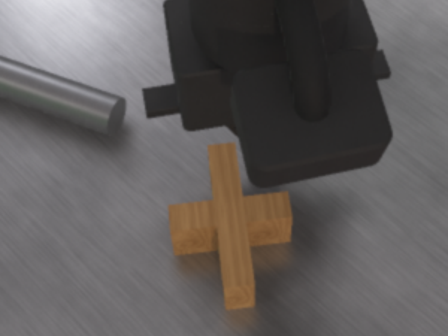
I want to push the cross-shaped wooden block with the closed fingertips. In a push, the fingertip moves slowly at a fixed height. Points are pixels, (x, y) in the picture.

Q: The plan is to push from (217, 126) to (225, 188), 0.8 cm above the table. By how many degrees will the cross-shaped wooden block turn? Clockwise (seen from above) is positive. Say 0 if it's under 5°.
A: 0
